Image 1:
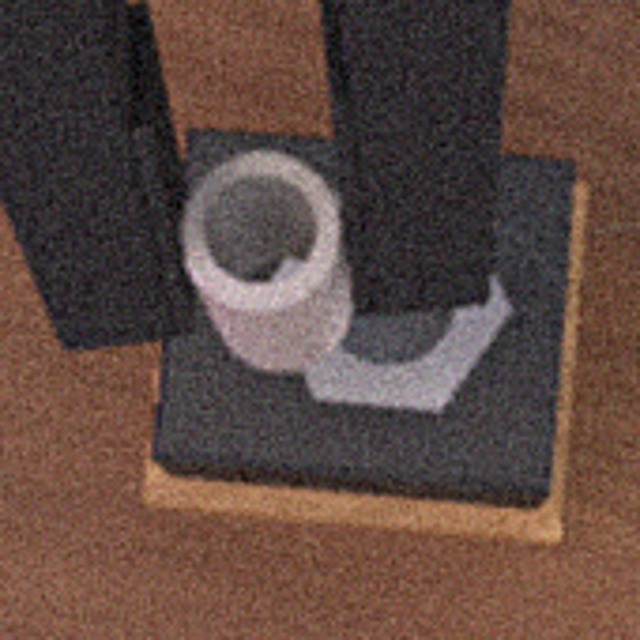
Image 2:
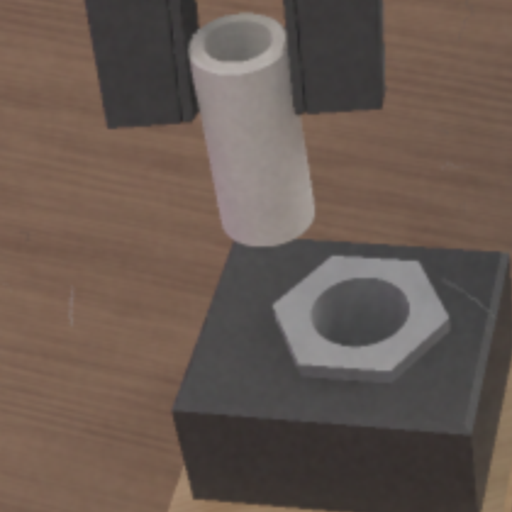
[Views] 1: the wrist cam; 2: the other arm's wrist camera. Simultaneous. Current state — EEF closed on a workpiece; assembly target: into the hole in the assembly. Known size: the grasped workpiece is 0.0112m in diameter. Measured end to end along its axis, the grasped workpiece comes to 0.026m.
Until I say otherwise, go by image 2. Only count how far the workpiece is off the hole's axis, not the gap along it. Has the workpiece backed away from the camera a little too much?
No
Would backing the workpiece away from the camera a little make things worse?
No
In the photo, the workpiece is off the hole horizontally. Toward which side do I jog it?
The right side
